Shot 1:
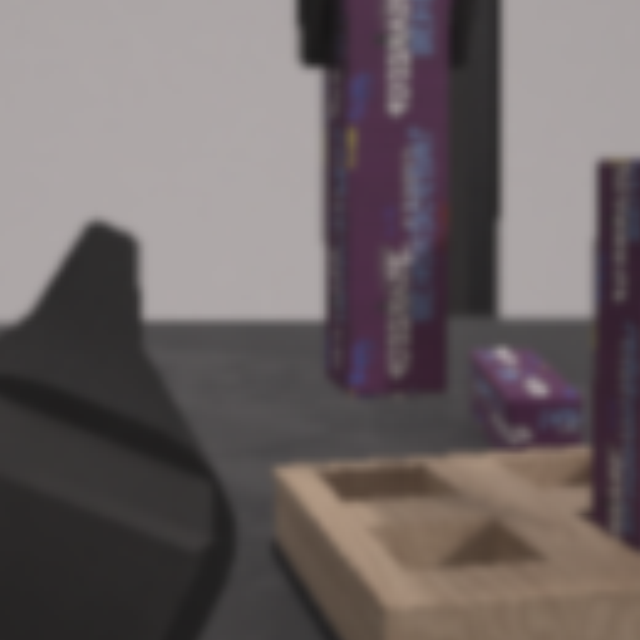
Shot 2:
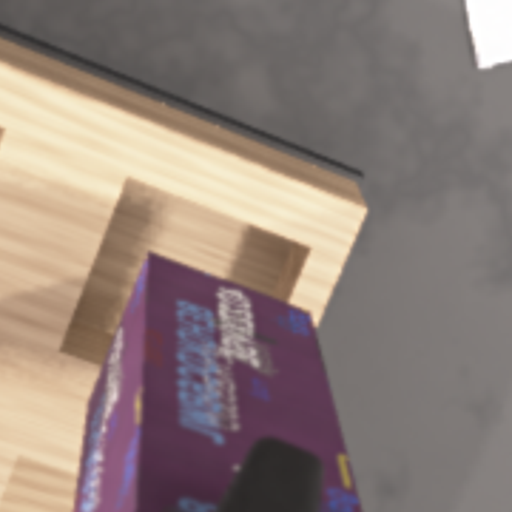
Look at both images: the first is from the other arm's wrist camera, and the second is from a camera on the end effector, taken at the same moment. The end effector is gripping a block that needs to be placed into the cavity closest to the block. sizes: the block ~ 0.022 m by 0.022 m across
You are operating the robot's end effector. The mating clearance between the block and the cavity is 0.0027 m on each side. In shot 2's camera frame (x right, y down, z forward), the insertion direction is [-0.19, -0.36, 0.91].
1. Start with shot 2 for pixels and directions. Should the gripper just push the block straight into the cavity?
Yes. It's lined up and straight, so slide it straight in.

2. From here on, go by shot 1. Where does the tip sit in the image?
(384, 387)

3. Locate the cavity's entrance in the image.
(385, 482)

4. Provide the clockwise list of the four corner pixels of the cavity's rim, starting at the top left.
(312, 470), (424, 463), (464, 494), (342, 502)

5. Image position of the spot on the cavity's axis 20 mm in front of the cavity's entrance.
(385, 394)

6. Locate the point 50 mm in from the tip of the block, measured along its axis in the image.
(383, 163)

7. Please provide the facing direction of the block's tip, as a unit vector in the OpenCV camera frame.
[0.02, 0.99, 0.12]

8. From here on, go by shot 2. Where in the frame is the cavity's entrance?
(185, 299)

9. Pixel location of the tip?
(199, 354)

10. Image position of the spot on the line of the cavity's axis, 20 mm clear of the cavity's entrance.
(187, 345)

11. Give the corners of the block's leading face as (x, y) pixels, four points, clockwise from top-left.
(152, 257), (301, 313), (243, 446), (97, 396)

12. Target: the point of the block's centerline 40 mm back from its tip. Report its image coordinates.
(205, 478)

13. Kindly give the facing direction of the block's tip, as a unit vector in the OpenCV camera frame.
[-0.19, -0.36, 0.91]

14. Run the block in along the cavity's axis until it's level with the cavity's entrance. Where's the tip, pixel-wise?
(196, 305)

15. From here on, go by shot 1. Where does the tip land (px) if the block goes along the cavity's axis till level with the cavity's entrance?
(384, 479)
